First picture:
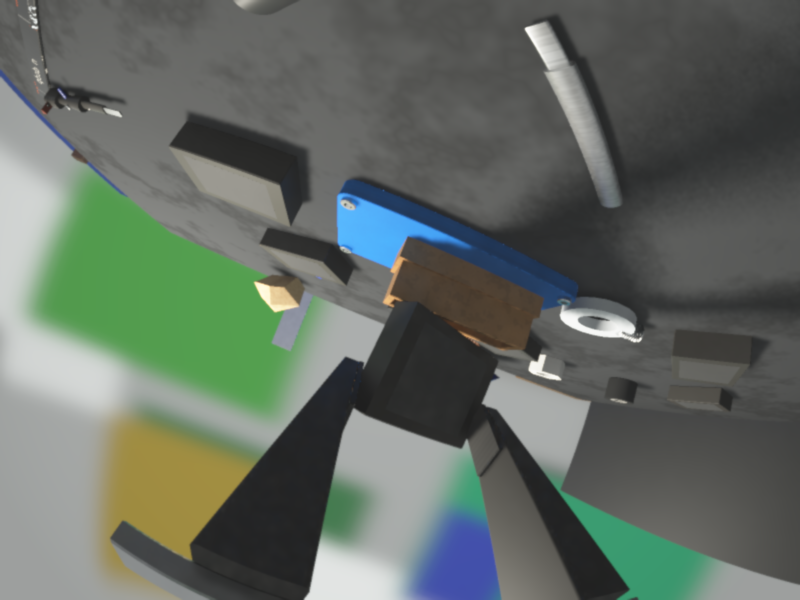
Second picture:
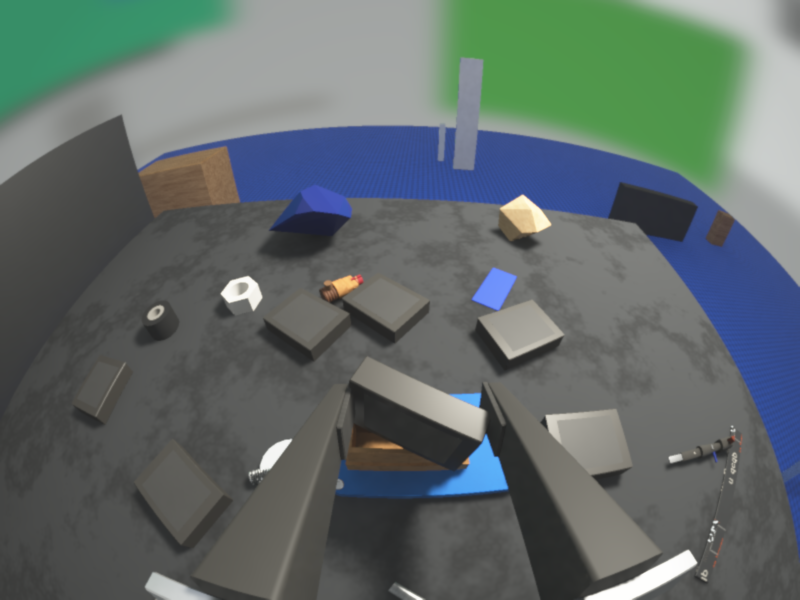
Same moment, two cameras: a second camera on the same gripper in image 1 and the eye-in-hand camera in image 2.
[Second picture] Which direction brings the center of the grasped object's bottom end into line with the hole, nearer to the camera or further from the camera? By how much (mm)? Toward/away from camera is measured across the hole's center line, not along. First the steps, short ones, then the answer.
The second picture: leading end at [408, 437], hole at [408, 434]
The first picture: leading end at [452, 333], hole at [453, 326]
Let g be the gap along the axis, d the offset away from the second picture's camera, and s the offset to the right in the second picture
s ≈ 0.2 mm
In the second picture it looks -1.1 mm out along the axis: 0.39 g + 0.92 d = -1.1
In the first picture it looks 3.0 mm out along the axis: 0.98 g + 0.18 d - 0.07 s = 3.0
Solving: g = 3.6 mm, d = -2.7 mm
So: 2.7 mm further

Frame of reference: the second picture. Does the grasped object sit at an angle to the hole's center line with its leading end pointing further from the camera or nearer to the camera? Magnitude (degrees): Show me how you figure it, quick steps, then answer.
Leading end at [408, 437]
30 mm back along its center line: [416, 414]
If it were straight, that would be at [409, 411]
The difference has a component of 2.8 px nearer to the camera
At about 1.99 px/mm, that's 2.8 / 1.99 = 1.4 mm
Its back end leans asin(1.4 / 30) = 3° that way, so its leading end points further from the camera
So: 3° further

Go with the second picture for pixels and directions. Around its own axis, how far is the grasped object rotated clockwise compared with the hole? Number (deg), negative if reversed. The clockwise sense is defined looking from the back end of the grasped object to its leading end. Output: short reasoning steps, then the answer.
Across its leading end, its midline runs from [360, 412] to [458, 459]
Matched to the hole, that would run from [352, 434] to [461, 437]
So it's rolled about 27° clockwise
So: 27

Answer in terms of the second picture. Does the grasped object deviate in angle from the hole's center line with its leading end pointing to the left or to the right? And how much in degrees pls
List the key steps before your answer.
Leading end at [408, 437]
30 mm back along its center line: [416, 414]
If it were straight, that would be at [409, 411]
The difference has a component of 6.5 px to the right
At about 2.28 px/mm, that's 6.5 / 2.28 = 2.9 mm
Its back end leans asin(2.9 / 30) = 6° that way, so its leading end points to the left
So: 6° left

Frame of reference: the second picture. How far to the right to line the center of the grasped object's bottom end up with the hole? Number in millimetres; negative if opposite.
-0.2

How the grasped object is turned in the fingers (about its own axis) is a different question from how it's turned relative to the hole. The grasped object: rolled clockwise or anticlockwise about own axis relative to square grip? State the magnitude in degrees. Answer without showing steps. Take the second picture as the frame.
27° clockwise
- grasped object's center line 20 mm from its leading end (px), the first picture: [434, 374]
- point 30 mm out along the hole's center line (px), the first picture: [431, 389]
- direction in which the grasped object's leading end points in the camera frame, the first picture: [0.42, -0.87, 0.27]
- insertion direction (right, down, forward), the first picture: [0.35, -0.91, 0.21]
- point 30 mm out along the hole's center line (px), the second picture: [409, 409]
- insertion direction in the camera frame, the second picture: [0.00, 0.73, 0.68]
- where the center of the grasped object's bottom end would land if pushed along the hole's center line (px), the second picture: [408, 439]
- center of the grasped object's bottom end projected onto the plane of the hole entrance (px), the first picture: [455, 326]
